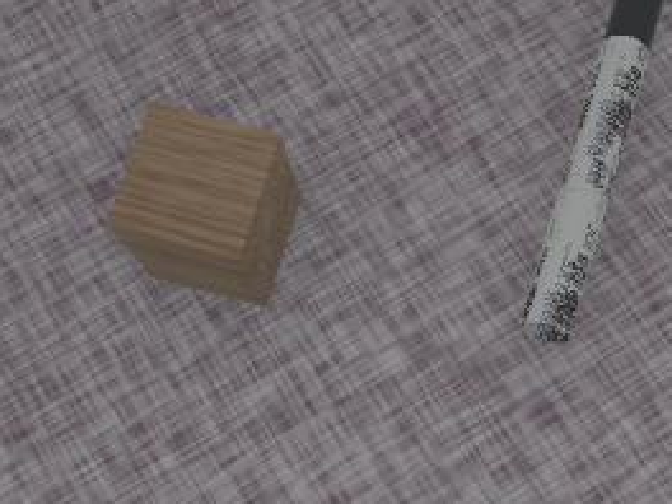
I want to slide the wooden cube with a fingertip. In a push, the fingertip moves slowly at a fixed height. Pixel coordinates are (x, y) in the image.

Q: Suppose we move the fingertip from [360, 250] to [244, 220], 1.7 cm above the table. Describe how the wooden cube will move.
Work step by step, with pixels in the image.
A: In the image, it goes mostly left.
The center of mass is at [211, 210].
The push's line passes through the center of mass.
Pushing left, through the center of mass, slides it with almost no turn.
Answer: It slides along with almost no turn.
